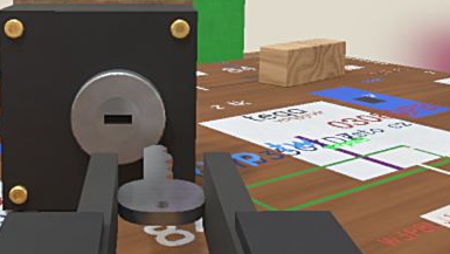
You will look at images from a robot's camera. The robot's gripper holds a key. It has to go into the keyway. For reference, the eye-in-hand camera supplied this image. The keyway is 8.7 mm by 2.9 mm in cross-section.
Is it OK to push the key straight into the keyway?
No. Shift the key 12 mm left and 7 mm toward the camera. Then guide it straight in.

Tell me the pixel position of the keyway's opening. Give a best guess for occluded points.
[118, 119]

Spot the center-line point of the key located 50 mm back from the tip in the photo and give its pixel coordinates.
[162, 217]

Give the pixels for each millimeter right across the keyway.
3.3

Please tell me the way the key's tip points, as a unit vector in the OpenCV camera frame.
[-0.02, -0.15, 0.99]

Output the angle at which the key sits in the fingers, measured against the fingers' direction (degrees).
1 degree

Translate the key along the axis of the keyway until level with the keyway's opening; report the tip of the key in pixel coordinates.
[156, 142]
